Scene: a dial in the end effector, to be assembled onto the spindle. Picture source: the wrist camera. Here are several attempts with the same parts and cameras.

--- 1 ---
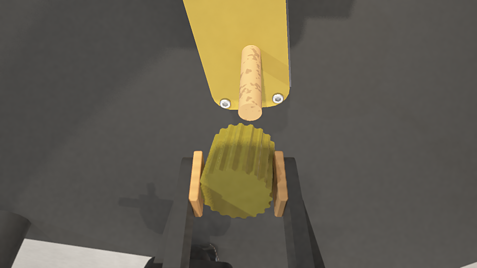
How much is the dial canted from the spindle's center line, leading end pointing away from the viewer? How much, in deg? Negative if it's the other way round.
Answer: 9
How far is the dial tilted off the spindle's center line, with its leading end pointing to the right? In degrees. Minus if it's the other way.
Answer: 6
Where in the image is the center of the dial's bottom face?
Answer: x=243, y=148

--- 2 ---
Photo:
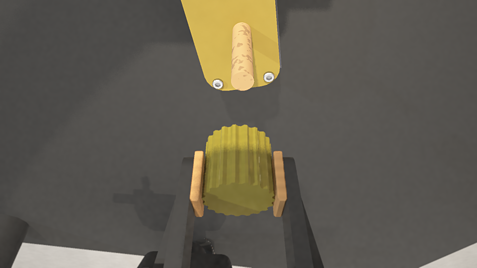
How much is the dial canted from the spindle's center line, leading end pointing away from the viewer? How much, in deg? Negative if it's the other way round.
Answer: -3
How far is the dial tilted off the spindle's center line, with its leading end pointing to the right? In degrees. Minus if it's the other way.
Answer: 0
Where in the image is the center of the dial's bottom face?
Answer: x=238, y=145

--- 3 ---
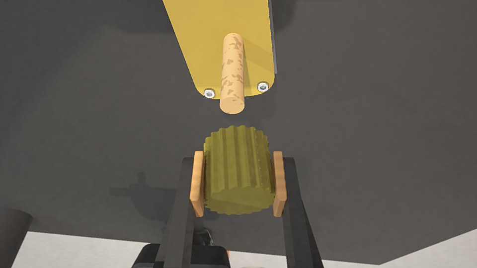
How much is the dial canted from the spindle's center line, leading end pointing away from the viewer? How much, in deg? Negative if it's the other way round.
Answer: -3
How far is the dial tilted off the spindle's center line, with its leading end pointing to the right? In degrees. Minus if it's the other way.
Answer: -4
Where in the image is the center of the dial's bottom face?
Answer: x=236, y=144

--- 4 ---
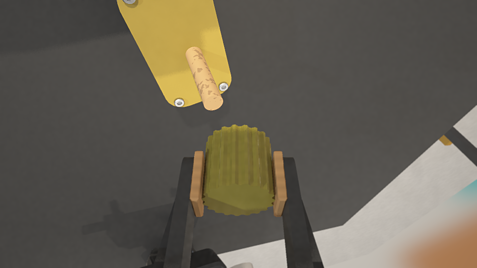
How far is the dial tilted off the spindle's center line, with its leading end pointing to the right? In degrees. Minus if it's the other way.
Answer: 19
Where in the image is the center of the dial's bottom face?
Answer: x=238, y=145

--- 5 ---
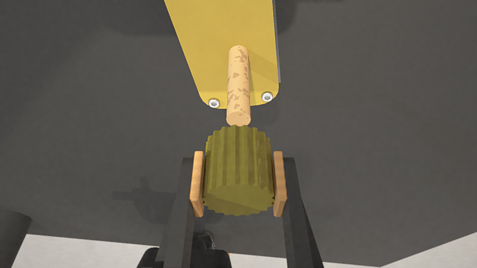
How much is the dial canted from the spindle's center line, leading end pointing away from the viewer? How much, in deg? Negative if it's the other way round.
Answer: 0
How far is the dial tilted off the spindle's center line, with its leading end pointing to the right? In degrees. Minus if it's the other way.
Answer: 0
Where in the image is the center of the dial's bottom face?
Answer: x=238, y=145

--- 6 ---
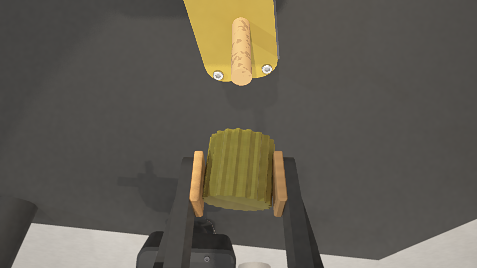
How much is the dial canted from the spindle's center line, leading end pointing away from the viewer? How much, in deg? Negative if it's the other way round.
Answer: -14
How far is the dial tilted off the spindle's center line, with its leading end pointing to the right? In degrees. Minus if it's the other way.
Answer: 6
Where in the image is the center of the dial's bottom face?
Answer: x=242, y=142

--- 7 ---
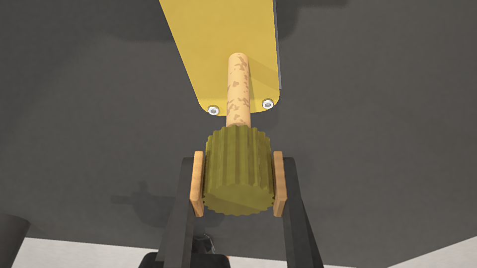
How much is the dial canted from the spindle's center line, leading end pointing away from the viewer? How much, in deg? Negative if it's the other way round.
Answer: 0
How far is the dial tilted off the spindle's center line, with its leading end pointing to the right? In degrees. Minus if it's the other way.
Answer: 0
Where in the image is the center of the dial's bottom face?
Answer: x=238, y=145
